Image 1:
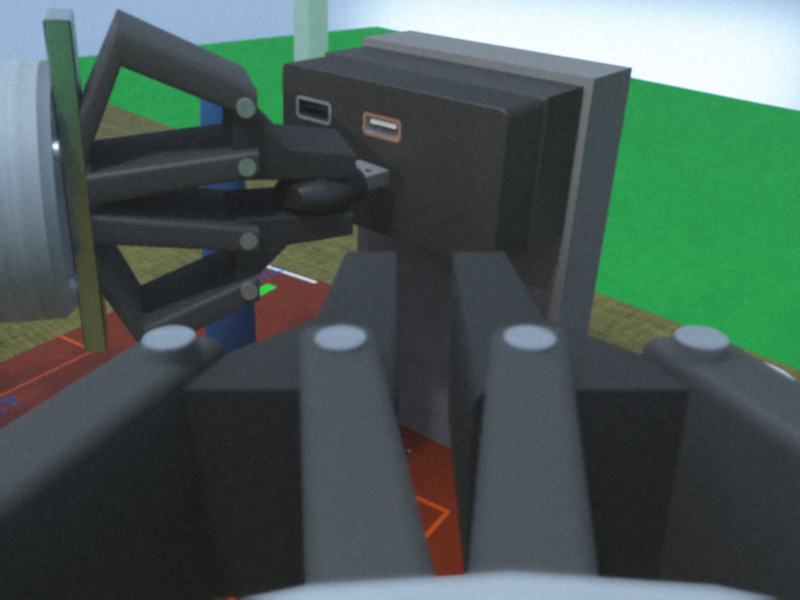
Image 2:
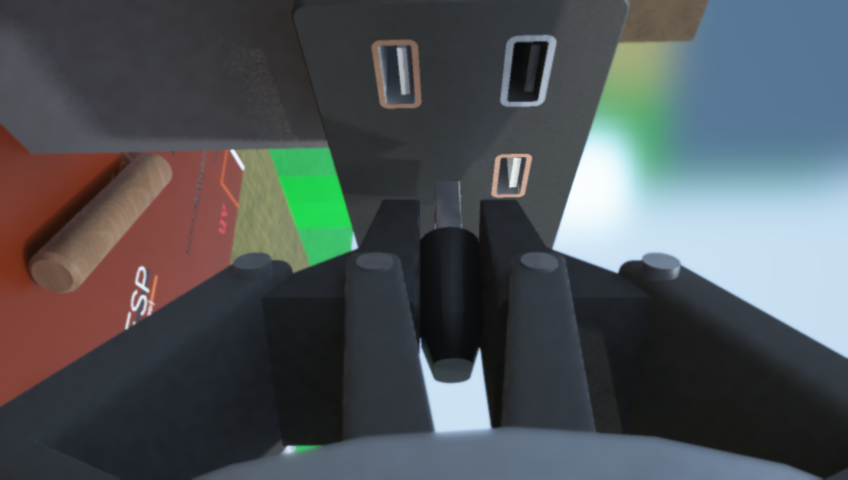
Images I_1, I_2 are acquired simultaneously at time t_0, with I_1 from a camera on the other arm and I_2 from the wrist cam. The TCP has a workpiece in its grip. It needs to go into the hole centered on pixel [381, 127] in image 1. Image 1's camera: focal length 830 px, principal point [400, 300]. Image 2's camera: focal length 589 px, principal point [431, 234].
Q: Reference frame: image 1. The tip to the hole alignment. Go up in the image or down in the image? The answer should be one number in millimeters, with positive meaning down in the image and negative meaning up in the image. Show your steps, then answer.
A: Tip at [374, 171], hole at [381, 127]
Gap along the axis ≈ 4.2 mm
Pushed straight in, it lands at [382, 168]
Its miss has a component of 40.3 px down in the image
Scale that way ≈ 3.45 px/mm
Offset = 40.3 / 3.45 = 11.7 mm
Final answer: -11.7

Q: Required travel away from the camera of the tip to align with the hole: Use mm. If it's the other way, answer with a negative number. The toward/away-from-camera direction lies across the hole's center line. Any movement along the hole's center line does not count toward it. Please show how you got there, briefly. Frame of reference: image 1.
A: Image 1: tip at [374, 171], hole at [381, 127]
Image 2: tip at [446, 199], hole at [510, 176]
Let g be the gap along the axis, d the offset away from image 1's camera, and s the offset downward in image 1
s ≈ 11.7 mm
In image 1 it looks 5.6 mm out along the axis: 0.65 g + 0.76 d - 0.03 s = 5.6
In image 2 it looks 3.1 mm out along the axis: 0.82 g - 0.55 d + 0.17 s = 3.1
Solving: g = 4.2 mm, d = 4.2 mm
Final answer: -4.2

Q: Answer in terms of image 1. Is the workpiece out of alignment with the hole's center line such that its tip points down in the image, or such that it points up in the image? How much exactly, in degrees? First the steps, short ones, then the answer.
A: Tip at [374, 171]
30 mm back along its center line: [298, 193]
If it were straight, that would be at [303, 195]
The difference has a component of 3.9 px up in the image
At about 3.77 px/mm, that's 3.9 / 3.77 = 1.0 mm
Its back end leans asin(1.0 / 30) = 2° that way, so its tip points down in the image
Final answer: down, 2 degrees
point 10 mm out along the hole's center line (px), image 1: [359, 133]
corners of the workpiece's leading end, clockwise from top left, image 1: [359, 159], [389, 169], [388, 184], [358, 173]
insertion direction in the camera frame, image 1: [0.61, -0.33, 0.72]
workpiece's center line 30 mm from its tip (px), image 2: [451, 348]
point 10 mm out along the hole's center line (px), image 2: [514, 221]
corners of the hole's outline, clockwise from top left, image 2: [500, 157], [526, 156], [520, 194], [496, 194]
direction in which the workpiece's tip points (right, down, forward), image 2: [-0.01, -0.84, 0.54]
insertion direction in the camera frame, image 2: [0.00, -0.87, 0.49]
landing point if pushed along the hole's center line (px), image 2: [446, 181]

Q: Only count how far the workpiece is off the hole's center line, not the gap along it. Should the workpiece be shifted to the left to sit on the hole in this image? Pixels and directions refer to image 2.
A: No

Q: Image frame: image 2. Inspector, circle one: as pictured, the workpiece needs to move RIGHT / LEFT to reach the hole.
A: Right
